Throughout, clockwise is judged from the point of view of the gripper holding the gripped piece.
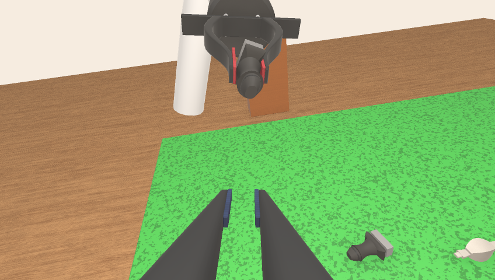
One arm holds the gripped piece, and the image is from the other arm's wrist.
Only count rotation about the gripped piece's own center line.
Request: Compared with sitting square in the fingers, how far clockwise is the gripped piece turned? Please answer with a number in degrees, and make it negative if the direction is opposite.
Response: -17
